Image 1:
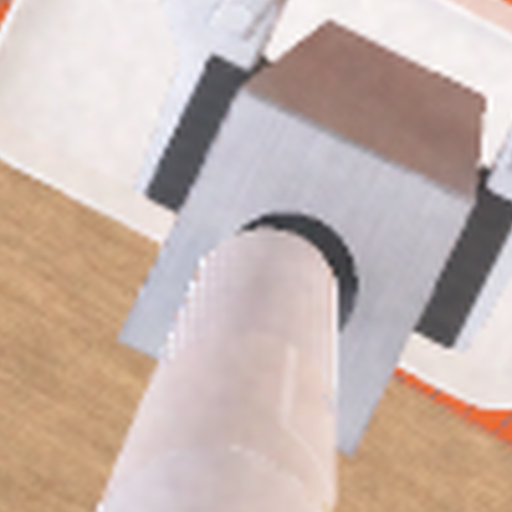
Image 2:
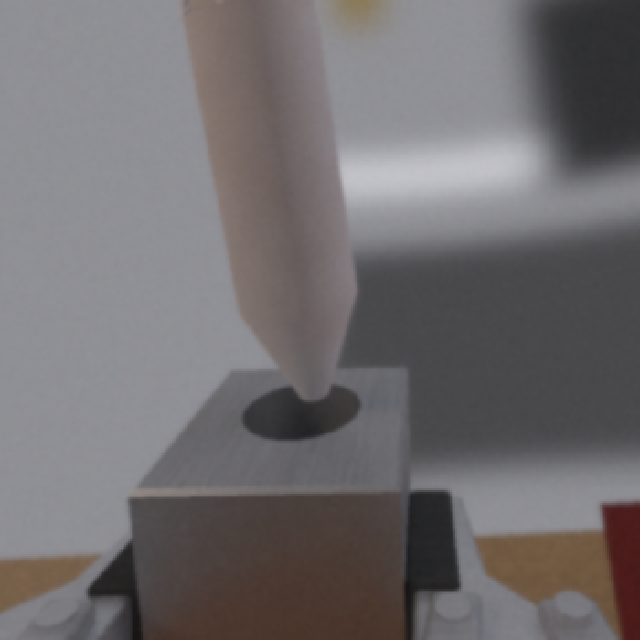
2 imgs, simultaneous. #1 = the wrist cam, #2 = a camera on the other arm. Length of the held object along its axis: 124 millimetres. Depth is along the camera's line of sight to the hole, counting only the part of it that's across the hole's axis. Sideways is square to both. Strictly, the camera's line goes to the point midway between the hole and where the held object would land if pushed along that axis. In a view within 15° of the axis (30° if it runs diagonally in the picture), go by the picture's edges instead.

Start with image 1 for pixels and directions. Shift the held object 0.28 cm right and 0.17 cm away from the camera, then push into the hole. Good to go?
Not yet. Swing the held object's tail end 5° left and 3° away from the camera, pivoting on its tip. Then make that move, and push it straight in.

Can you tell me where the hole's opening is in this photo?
(285, 285)

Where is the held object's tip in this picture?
(270, 270)

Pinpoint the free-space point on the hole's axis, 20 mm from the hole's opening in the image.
(261, 327)

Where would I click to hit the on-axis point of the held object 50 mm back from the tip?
(244, 392)

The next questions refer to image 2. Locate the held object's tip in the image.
(315, 393)

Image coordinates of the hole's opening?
(302, 408)

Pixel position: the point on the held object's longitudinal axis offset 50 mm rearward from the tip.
(265, 93)

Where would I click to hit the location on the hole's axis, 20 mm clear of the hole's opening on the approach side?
(296, 297)

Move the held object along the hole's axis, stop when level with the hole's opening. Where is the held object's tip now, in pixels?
(316, 413)

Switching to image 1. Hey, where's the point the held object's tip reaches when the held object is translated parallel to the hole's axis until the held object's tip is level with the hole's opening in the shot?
(274, 264)
